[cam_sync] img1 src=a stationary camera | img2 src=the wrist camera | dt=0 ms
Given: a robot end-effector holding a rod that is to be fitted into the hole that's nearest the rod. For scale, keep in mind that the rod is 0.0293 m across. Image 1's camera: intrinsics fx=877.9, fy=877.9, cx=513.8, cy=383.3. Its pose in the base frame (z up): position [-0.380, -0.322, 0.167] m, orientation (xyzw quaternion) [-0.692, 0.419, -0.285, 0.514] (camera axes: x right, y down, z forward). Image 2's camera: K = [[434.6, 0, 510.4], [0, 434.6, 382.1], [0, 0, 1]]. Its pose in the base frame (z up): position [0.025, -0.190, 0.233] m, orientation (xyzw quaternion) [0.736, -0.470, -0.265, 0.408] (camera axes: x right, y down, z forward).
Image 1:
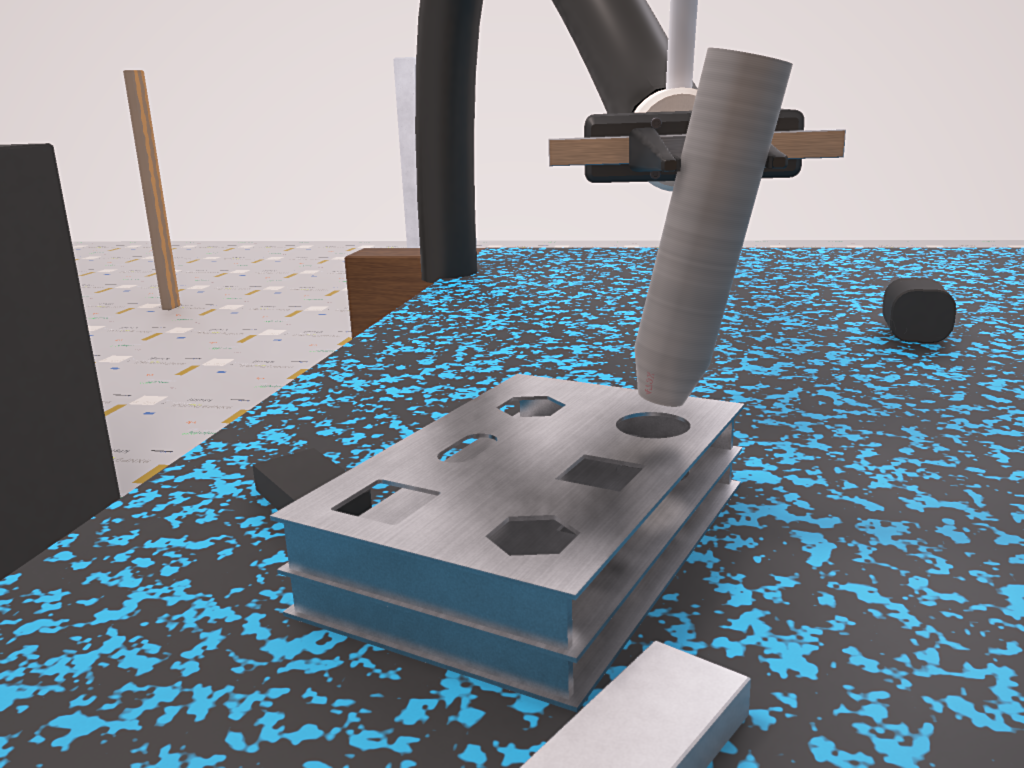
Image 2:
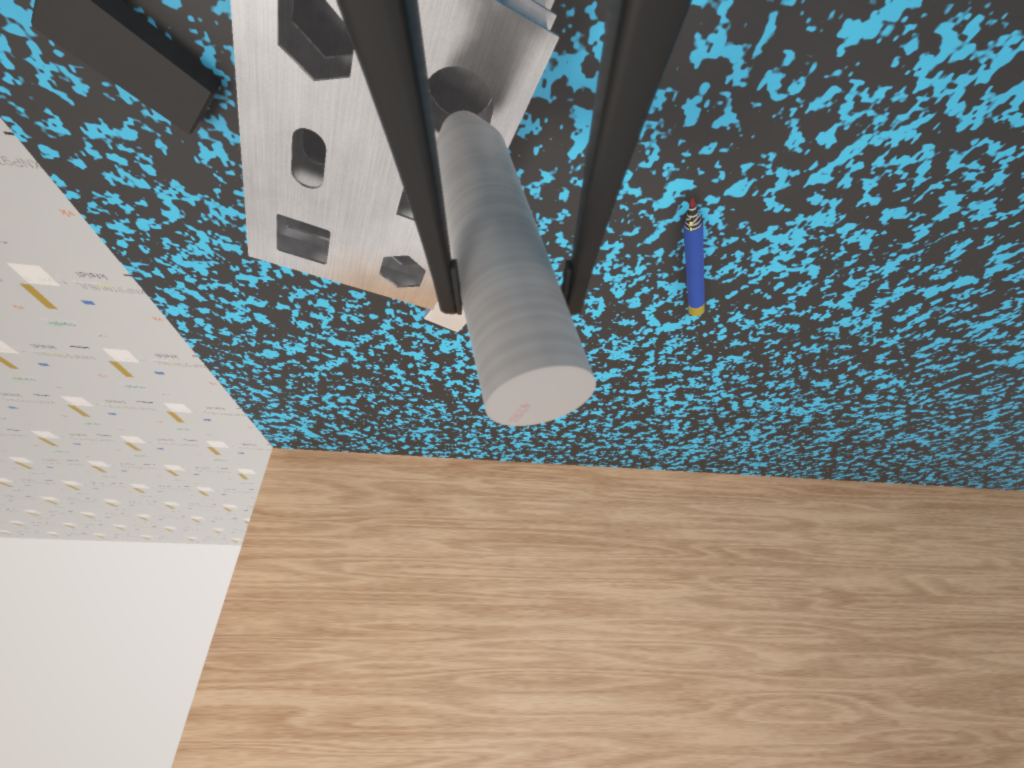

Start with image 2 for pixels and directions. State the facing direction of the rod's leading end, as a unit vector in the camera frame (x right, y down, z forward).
[-0.22, -0.83, 0.51]
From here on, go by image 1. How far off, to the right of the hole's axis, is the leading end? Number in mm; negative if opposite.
2.9
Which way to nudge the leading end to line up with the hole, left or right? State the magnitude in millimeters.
Left, 2.9 mm
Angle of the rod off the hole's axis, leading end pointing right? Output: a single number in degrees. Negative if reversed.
-13
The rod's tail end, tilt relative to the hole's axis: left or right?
Right
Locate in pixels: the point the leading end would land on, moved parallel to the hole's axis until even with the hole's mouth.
(660, 428)
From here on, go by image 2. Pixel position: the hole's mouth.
(457, 106)
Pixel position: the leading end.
(462, 134)
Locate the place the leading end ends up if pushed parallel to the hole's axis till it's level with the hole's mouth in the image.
(464, 117)
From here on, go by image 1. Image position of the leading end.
(660, 397)
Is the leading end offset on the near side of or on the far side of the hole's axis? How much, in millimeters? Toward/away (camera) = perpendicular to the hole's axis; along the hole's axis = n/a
Near side, 4.0 mm
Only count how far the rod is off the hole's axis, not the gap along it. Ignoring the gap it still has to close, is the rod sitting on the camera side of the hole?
Yes
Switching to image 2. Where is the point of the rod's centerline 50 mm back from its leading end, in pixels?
(485, 211)
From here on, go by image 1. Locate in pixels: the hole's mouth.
(653, 424)
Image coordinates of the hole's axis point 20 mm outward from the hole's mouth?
(653, 376)
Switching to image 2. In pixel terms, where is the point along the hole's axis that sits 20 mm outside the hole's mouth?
(454, 133)
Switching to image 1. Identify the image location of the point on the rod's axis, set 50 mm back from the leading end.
(693, 273)
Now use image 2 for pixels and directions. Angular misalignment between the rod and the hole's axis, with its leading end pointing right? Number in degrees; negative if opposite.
-13
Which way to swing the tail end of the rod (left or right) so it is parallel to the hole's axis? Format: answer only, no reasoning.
Left
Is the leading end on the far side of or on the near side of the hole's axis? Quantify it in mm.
Far side, 3.5 mm
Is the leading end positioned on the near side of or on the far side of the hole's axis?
Far side
